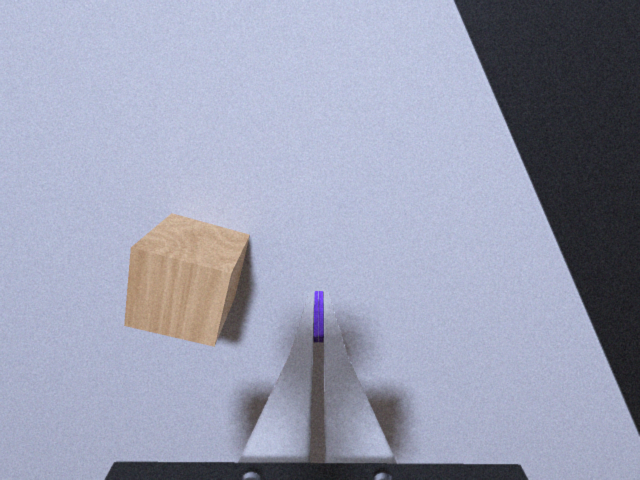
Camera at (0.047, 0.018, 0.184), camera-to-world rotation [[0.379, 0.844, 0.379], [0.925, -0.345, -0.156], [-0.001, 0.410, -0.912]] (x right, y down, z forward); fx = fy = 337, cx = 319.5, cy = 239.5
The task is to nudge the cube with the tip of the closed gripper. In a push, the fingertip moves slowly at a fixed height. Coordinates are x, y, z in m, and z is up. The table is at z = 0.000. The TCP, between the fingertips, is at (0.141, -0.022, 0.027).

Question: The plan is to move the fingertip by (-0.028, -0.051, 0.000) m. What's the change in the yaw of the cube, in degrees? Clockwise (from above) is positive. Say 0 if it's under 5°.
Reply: 0

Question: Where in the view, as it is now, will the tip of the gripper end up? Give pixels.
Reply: (211, 282)

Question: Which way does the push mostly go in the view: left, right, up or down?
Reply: left

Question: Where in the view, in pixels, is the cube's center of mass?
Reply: (192, 276)

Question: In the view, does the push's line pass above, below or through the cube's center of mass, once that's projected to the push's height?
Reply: Through it
